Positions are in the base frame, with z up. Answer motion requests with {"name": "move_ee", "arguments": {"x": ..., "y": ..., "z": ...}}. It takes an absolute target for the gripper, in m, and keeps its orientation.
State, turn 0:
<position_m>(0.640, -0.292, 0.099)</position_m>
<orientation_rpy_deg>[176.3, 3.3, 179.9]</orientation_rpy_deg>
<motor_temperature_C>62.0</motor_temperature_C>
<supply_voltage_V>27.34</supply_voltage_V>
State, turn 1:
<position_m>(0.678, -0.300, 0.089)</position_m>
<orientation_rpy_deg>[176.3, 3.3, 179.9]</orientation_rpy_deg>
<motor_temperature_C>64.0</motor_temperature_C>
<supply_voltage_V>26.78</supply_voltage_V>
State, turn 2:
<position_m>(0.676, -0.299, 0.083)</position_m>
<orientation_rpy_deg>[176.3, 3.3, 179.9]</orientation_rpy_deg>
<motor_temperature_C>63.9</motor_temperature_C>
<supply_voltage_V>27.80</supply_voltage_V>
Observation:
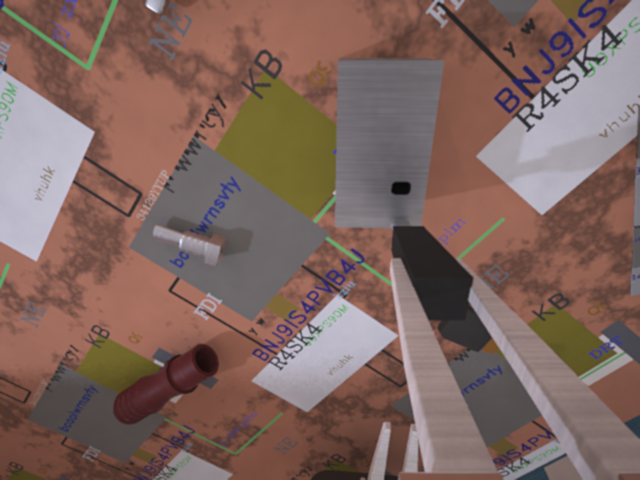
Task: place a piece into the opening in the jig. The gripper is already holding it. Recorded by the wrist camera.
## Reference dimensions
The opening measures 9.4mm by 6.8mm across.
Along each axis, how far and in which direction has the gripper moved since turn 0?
(0.036, -0.007, -0.016)
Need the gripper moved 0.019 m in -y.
{"name": "move_ee", "arguments": {"x": 0.676, "y": -0.318, "z": 0.083}}
